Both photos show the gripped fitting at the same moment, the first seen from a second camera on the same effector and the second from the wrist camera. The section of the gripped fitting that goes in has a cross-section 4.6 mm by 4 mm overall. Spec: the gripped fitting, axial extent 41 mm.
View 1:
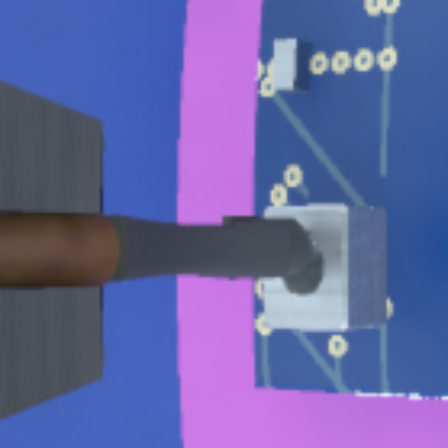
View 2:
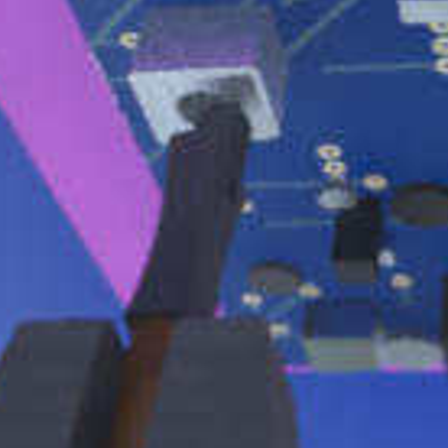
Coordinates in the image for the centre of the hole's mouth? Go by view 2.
(204, 110)
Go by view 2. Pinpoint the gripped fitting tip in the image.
(222, 115)
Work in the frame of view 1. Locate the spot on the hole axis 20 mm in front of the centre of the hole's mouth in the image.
(143, 269)
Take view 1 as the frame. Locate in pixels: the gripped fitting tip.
(302, 250)
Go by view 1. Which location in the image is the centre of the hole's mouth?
(301, 267)
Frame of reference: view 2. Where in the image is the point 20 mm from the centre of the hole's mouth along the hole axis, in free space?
(166, 338)
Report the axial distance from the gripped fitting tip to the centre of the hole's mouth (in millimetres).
0.3 mm
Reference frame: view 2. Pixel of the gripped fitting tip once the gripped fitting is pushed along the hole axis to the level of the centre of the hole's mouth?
(223, 111)
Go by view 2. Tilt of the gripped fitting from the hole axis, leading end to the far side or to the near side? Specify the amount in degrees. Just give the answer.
Far side, 8 deg
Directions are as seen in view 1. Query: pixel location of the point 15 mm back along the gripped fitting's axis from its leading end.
(168, 250)
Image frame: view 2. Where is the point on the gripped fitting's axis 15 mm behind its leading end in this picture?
(186, 265)
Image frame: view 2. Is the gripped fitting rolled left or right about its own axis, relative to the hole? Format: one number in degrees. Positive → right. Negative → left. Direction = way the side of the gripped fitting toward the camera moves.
-2
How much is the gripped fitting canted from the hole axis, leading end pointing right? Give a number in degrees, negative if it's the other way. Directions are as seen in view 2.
3
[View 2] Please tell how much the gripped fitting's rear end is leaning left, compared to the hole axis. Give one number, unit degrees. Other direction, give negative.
3
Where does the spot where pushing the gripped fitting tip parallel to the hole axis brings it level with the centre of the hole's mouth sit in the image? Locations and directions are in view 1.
(304, 250)
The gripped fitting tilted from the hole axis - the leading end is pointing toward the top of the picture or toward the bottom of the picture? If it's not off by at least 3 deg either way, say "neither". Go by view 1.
neither
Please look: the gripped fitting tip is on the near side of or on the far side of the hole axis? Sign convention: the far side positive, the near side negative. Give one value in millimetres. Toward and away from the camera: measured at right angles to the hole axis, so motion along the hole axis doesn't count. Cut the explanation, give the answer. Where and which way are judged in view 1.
-0.3
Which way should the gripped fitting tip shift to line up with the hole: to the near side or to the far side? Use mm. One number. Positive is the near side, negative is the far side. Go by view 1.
-0.3
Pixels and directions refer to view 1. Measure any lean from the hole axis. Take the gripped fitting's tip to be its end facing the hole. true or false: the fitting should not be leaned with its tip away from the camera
false
